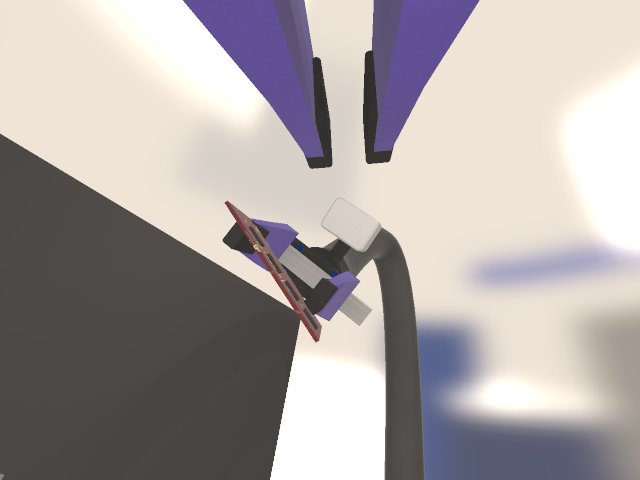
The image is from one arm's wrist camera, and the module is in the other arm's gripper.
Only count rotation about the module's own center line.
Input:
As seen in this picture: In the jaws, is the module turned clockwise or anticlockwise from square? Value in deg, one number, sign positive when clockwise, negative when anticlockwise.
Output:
18

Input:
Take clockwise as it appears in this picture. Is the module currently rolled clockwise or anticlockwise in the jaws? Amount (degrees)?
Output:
clockwise, 18°

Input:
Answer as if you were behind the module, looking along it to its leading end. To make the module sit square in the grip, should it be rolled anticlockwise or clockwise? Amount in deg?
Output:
clockwise, 18°
